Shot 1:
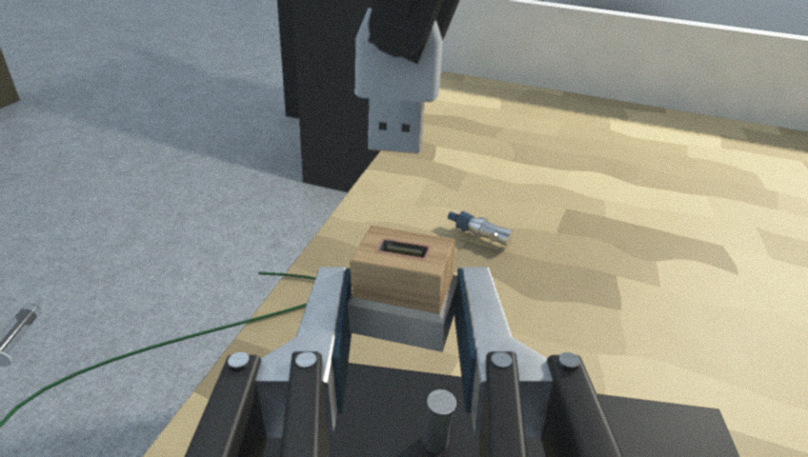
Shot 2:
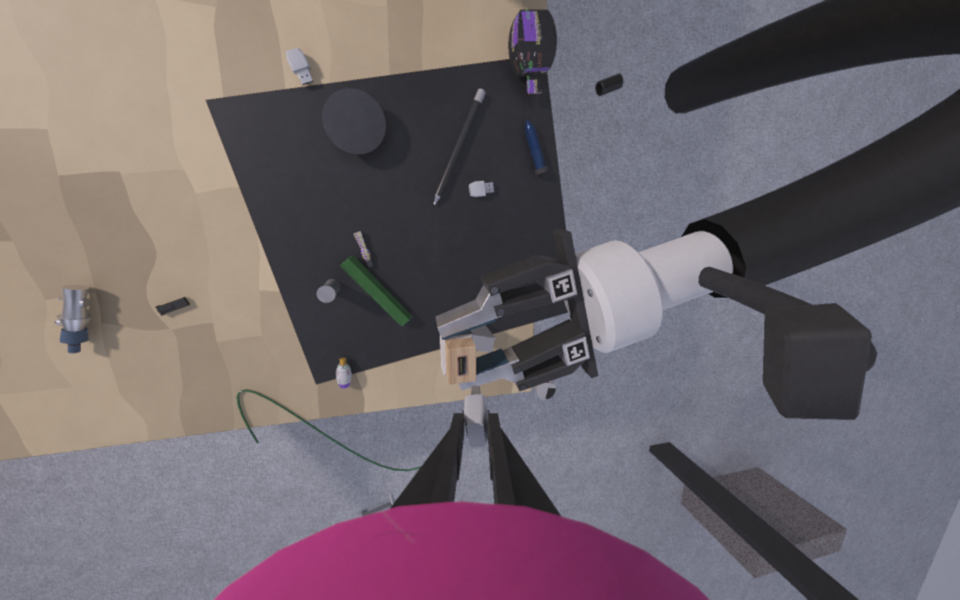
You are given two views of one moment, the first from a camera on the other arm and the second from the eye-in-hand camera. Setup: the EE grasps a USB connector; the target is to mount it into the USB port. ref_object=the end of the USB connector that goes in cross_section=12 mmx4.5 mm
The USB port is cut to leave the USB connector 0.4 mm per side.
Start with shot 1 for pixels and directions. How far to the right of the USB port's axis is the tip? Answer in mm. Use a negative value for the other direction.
-1.4
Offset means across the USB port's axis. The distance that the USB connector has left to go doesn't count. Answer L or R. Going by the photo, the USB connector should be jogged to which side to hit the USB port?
R
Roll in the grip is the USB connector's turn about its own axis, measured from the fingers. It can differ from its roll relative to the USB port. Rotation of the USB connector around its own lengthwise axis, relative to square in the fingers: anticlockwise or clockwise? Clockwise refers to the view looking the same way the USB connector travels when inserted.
anticlockwise
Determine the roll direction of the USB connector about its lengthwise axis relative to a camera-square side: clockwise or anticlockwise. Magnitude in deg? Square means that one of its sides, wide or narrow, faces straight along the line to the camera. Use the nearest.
clockwise, 11°
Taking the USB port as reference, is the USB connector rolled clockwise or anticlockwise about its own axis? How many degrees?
anticlockwise, 6°
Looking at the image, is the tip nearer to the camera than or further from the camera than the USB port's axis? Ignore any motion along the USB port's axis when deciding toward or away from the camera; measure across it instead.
nearer
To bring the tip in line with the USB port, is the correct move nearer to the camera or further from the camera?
further
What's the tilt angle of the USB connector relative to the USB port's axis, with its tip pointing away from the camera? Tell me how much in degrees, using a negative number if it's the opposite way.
-14
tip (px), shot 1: (395,149)
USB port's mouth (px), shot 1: (403,248)
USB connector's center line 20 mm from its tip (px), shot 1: (399,60)
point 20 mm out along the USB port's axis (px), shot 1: (401,183)
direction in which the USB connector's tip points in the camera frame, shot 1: [-0.05, 0.93, 0.36]
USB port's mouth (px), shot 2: (462,365)
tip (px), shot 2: (476,394)
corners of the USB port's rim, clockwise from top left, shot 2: (458,357), (466,356), (466,374), (458,375)
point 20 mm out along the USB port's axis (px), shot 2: (469,383)
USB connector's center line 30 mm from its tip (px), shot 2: (476,434)
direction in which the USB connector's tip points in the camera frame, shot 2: [0.00, -0.33, 0.94]
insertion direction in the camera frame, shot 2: [-0.25, -0.31, 0.92]
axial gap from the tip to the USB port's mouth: 29.9 mm
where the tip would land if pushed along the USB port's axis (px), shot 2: (465,367)
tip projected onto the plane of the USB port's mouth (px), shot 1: (398,251)
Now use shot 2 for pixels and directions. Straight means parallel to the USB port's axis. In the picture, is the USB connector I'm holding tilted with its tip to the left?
No
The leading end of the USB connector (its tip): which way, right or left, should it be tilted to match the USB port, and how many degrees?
Left, 14°
